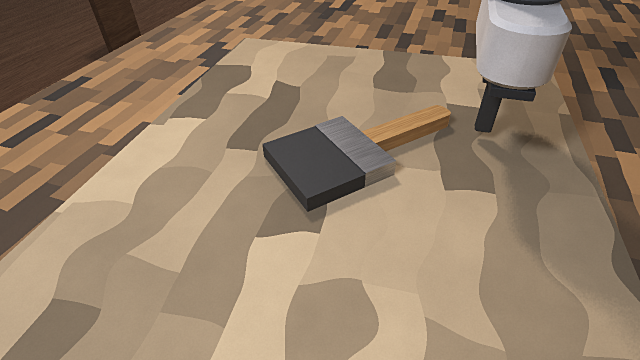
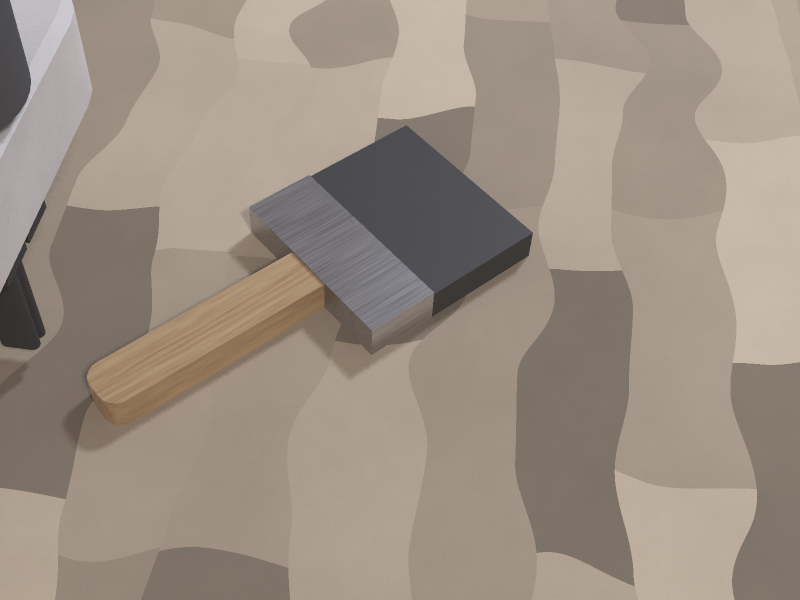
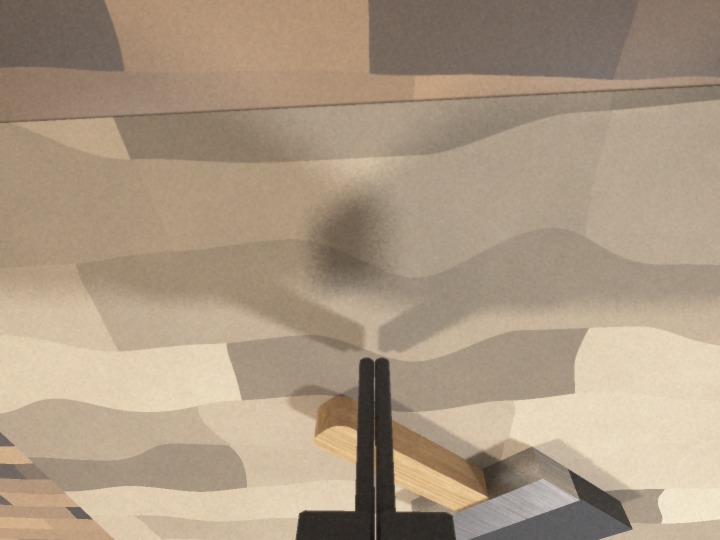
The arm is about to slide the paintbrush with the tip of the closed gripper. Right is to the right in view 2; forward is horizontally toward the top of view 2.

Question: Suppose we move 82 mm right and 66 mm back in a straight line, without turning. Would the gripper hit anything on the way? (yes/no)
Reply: yes
